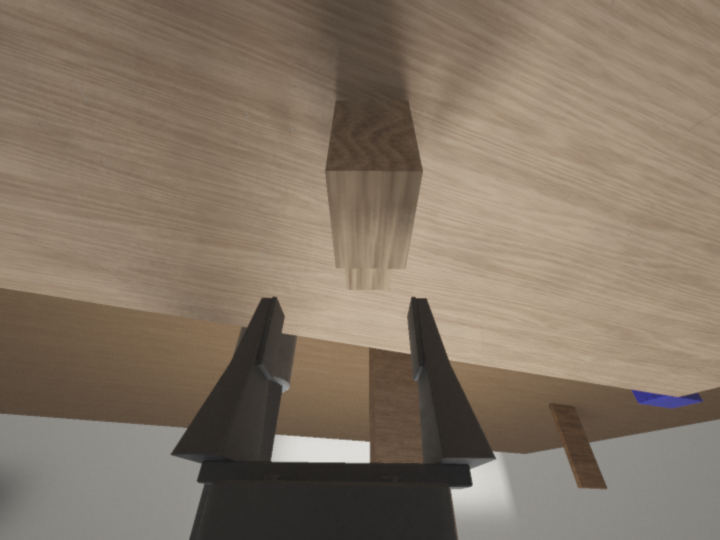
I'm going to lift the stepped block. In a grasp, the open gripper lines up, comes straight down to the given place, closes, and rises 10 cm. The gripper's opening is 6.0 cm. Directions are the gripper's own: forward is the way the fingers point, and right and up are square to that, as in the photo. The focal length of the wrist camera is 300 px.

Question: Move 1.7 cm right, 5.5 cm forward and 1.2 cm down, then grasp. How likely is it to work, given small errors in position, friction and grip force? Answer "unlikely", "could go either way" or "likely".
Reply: unlikely
